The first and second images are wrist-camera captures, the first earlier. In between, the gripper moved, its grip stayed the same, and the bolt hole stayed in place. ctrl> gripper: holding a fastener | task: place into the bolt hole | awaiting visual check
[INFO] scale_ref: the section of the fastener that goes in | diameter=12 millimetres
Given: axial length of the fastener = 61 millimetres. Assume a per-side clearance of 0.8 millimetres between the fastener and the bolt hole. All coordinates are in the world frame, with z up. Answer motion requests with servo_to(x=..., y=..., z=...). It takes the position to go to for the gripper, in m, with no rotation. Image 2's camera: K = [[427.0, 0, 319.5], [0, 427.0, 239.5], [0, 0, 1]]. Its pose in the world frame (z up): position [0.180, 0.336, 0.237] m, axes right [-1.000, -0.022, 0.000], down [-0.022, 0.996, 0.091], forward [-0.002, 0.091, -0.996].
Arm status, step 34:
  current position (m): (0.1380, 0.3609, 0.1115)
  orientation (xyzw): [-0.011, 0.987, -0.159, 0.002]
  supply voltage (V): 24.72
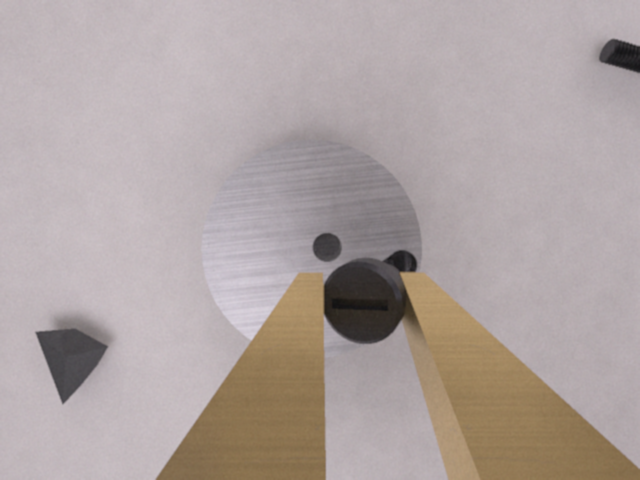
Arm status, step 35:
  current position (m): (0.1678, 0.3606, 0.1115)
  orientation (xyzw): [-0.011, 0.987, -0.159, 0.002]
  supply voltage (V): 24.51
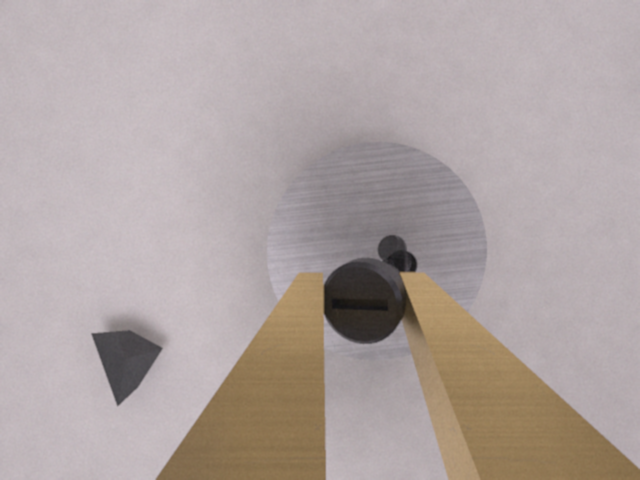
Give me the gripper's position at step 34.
(0.1380, 0.3609, 0.1115)
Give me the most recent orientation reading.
[-0.011, 0.987, -0.159, 0.002]
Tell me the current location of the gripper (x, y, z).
(0.1678, 0.3606, 0.1115)
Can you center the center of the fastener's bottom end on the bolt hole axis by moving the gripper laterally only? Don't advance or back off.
servo_to(x=0.1679, y=0.3576, z=0.1115)
